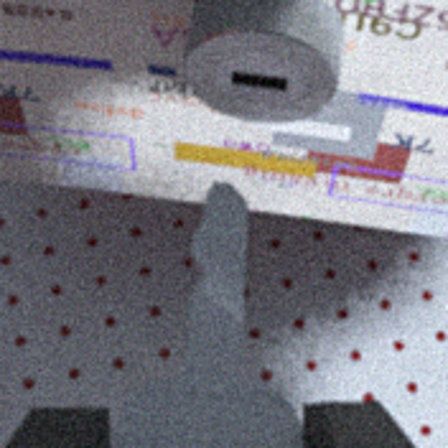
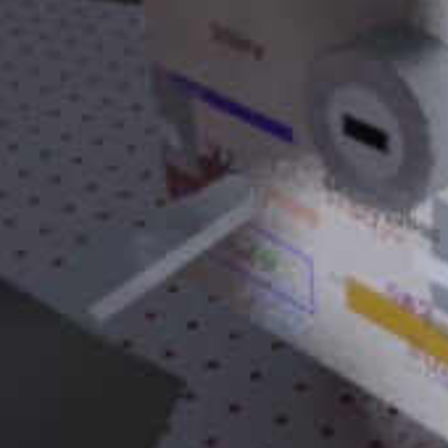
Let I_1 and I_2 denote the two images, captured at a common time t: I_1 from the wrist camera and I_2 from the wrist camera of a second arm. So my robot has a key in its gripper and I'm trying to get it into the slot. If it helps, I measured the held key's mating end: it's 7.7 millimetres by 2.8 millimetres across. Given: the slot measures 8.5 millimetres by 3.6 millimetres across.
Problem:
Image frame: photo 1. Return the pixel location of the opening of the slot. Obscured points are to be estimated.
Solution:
(259, 81)
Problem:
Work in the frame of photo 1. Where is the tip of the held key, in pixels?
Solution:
(221, 186)
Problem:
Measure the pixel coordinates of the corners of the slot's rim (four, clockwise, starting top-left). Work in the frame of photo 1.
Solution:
(232, 70), (288, 78), (286, 91), (231, 84)
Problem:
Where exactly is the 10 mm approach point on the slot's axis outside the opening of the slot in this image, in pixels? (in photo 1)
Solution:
(251, 135)
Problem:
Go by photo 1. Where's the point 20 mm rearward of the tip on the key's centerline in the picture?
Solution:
(214, 315)
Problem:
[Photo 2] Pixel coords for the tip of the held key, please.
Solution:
(243, 186)
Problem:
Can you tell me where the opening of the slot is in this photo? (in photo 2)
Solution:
(365, 133)
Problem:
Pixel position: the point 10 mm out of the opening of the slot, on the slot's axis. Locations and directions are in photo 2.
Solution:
(312, 163)
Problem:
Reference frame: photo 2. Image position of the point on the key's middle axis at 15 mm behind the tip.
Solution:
(157, 244)
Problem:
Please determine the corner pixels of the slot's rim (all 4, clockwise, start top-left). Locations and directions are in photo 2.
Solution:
(341, 111), (388, 132), (389, 155), (342, 134)
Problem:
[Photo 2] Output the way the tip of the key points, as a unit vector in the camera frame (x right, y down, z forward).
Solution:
[0.59, -0.46, 0.67]
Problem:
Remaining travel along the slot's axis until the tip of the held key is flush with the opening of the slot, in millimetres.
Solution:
19.1 mm
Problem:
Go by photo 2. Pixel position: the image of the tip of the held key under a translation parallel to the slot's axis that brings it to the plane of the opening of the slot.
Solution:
(348, 128)
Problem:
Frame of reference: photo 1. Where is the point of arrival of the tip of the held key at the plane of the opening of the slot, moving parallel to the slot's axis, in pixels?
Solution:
(239, 79)
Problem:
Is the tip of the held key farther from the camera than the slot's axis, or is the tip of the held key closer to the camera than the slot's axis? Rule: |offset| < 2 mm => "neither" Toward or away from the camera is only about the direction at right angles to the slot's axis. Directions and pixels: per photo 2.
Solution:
Farther
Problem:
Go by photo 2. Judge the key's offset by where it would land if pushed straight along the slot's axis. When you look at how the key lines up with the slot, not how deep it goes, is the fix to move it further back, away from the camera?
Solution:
No
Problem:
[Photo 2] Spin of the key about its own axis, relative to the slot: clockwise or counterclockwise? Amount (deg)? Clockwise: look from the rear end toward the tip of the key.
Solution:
0.1° clockwise
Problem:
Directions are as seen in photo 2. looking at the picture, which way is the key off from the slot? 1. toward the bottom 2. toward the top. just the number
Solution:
2
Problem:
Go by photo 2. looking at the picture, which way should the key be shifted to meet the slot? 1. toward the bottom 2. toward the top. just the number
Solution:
1
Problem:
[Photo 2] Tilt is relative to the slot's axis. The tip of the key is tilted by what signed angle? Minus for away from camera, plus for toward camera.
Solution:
-3.3°
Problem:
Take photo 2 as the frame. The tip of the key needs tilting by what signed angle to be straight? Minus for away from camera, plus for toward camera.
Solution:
+3.3°
